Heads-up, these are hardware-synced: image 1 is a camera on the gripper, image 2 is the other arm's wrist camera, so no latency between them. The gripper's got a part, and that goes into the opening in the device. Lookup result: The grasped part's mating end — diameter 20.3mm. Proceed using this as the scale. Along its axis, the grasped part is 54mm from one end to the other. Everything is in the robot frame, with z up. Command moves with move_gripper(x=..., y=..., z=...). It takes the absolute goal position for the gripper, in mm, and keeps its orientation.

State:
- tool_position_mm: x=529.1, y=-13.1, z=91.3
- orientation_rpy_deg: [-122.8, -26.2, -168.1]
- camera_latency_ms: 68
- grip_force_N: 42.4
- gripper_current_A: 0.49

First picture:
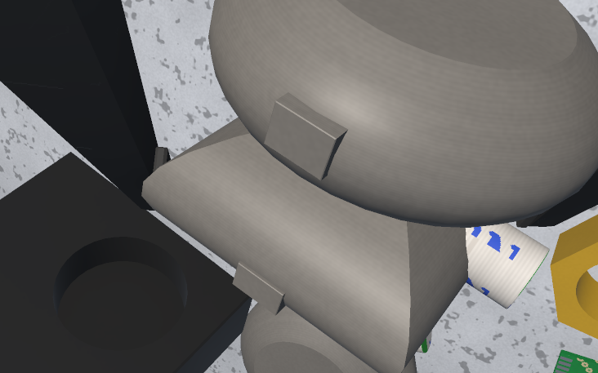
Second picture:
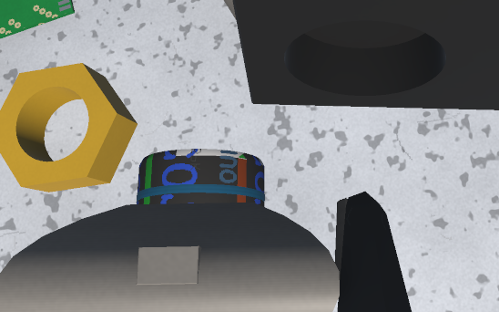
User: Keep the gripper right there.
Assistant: move_gripper(x=529.1, y=-13.1, z=91.3)

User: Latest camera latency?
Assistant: 68 ms
